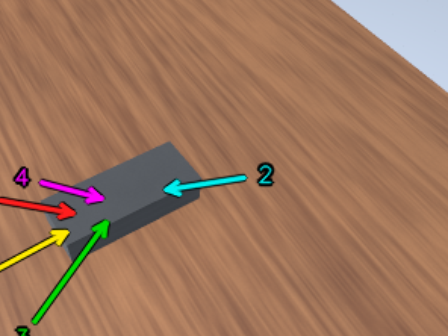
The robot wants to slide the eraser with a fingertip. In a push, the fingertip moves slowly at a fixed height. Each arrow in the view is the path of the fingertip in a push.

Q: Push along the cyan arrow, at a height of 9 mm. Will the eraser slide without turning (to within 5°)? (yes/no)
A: yes
